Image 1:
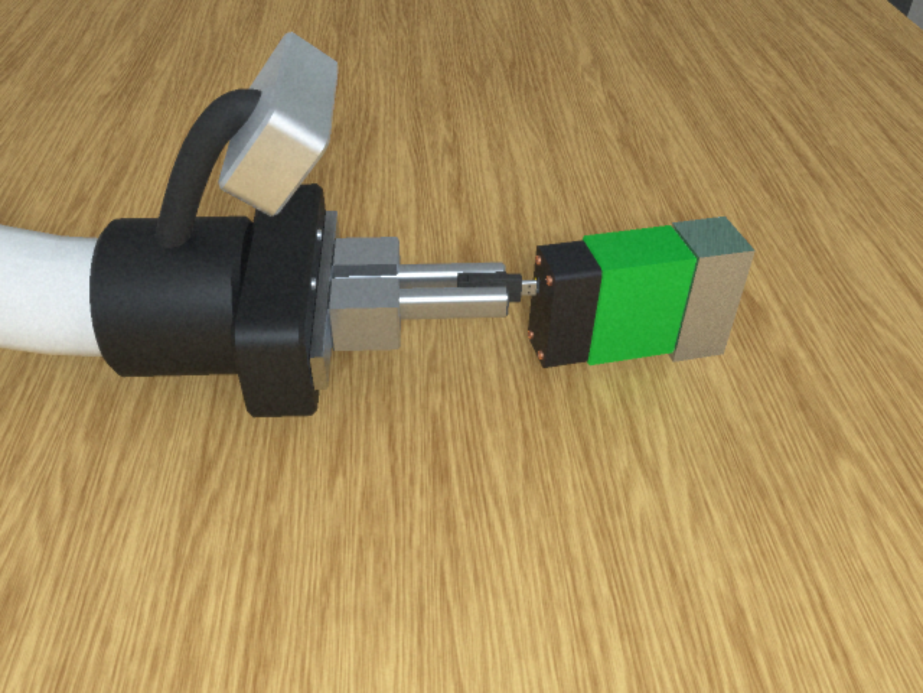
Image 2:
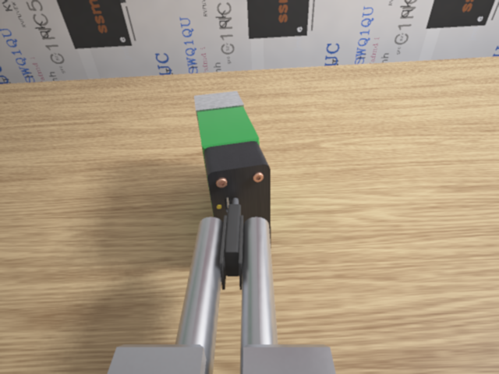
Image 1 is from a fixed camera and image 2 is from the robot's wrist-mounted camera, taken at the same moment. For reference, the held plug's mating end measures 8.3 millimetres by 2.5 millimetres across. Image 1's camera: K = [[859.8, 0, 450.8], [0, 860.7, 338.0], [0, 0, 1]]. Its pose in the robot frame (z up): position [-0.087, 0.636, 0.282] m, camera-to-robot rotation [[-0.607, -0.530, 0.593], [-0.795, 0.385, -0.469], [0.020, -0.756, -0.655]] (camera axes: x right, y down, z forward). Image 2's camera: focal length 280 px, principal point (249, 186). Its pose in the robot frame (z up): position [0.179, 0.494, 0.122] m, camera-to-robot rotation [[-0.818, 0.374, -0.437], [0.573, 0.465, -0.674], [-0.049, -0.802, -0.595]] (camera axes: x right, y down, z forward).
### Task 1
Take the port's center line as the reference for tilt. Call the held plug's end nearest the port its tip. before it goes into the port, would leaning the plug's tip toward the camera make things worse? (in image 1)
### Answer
yes

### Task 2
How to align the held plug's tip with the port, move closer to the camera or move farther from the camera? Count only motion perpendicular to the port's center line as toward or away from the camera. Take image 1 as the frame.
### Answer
farther

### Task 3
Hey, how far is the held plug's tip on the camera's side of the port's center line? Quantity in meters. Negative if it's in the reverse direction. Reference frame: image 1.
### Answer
0.0030
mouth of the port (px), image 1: (538, 285)
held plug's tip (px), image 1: (536, 287)
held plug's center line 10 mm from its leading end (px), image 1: (514, 288)
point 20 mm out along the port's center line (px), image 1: (496, 290)
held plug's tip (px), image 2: (235, 204)
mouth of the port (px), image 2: (228, 205)
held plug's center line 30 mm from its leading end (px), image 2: (232, 261)
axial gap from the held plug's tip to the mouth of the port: 0.0020 m
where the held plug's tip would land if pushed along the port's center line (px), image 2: (234, 202)
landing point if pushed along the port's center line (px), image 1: (540, 287)
